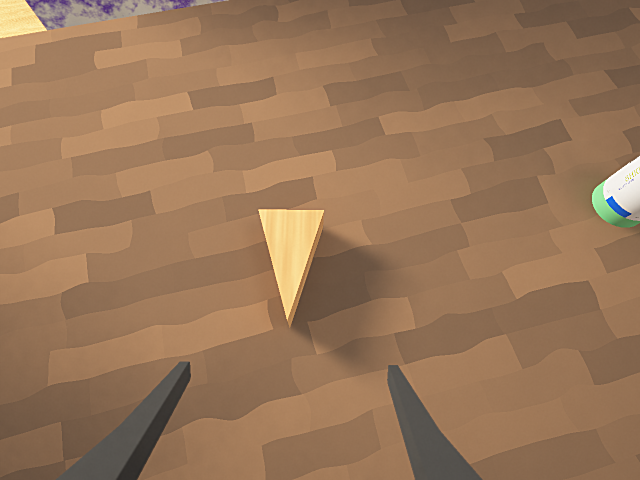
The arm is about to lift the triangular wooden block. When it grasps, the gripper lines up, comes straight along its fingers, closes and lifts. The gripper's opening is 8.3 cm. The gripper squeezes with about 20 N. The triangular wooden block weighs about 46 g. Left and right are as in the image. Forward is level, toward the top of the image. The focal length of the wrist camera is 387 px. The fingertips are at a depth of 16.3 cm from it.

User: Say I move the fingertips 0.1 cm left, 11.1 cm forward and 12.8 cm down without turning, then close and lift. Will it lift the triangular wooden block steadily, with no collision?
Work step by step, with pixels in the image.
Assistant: Open fingertips: (250, 237) and (350, 239)
Their height above the table: 1.1 cm
Way in: clear.
The fingers overlap it by 3.1 cm from their tips.
Width at the pads: 4.4 cm
Once gripped, the pads press on it about 15° from head-on.
Weight: about 46 g
Center of mass: (291, 251)
The pads can hold that.
Answer: Yes.

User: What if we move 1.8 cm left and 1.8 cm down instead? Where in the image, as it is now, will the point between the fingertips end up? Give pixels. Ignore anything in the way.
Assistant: (253, 372)

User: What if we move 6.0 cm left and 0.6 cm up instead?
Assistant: (139, 370)
